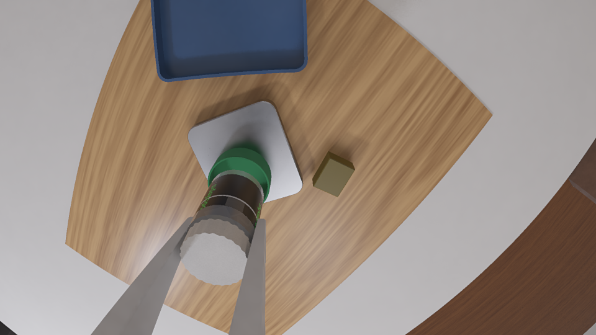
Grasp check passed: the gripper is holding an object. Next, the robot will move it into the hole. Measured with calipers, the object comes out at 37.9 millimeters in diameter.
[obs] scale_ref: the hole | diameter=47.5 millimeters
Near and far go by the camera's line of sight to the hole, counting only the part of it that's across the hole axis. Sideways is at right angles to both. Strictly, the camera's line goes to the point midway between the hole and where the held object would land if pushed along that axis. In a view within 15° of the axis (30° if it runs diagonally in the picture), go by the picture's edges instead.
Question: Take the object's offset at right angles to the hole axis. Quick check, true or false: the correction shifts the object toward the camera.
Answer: False
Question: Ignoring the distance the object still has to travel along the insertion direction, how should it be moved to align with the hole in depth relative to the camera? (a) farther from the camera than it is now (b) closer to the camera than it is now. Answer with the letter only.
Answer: a
